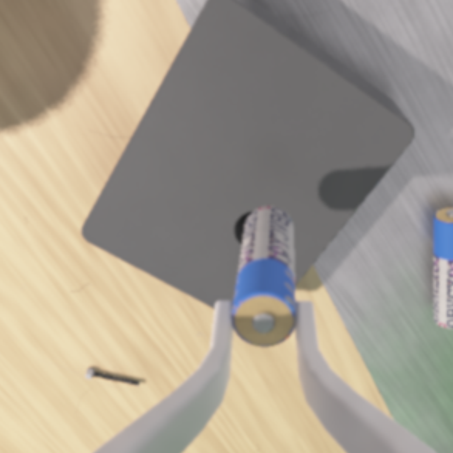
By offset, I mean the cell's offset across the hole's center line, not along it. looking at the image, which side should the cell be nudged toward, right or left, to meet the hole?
left
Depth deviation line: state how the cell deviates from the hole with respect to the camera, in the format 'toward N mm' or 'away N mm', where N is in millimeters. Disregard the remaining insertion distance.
toward 15 mm
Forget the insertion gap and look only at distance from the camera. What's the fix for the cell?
Move it away from the camera.
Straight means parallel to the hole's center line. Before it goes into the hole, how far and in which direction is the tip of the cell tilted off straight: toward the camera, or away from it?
2° away from the camera
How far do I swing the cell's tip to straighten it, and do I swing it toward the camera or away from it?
2°, toward the camera
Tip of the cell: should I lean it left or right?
Left.
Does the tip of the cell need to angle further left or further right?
Further left
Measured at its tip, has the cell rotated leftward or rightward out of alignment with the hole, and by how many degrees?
Rightward, 2°
